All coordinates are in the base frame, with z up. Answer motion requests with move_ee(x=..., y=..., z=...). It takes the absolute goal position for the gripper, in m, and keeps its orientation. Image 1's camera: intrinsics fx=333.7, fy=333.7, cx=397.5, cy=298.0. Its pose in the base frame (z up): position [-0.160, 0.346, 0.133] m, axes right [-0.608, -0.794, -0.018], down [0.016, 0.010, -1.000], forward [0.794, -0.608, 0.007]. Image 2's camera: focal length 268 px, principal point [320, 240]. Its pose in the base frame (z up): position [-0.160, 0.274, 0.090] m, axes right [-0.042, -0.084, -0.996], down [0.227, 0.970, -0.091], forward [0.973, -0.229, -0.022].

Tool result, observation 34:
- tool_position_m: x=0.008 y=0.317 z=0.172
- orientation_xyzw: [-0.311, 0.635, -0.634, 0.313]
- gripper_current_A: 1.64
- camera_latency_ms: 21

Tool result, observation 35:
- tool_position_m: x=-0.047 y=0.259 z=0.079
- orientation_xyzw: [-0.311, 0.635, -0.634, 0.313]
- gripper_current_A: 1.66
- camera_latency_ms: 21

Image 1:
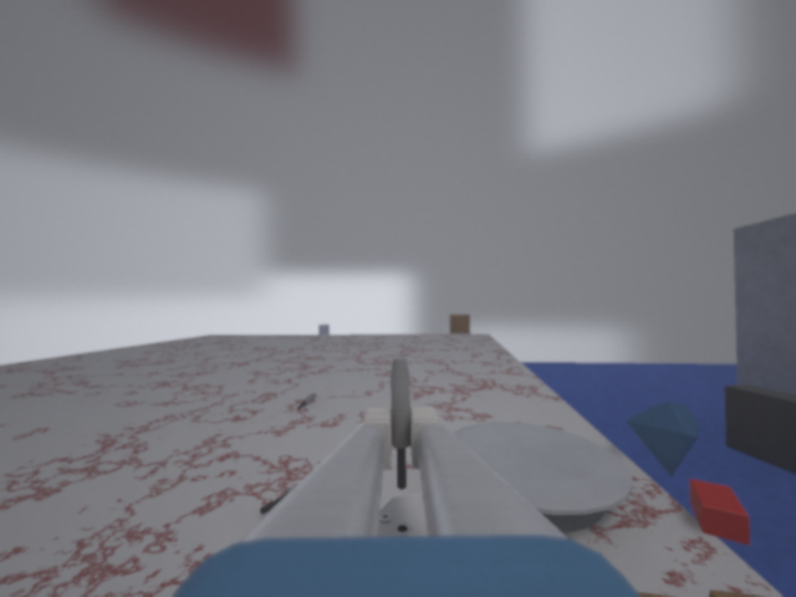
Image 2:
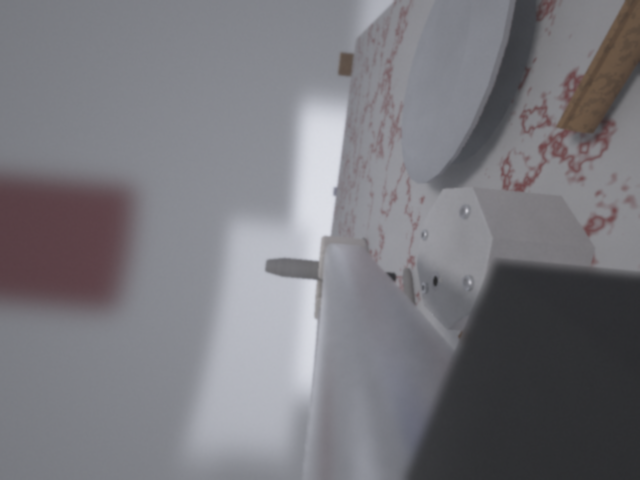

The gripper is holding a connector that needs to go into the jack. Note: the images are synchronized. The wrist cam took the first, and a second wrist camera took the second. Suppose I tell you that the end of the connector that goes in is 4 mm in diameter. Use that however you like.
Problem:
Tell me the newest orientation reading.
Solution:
[-0.311, 0.635, -0.634, 0.313]
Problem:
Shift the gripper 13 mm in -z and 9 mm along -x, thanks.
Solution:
move_ee(x=-0.056, y=0.259, z=0.066)
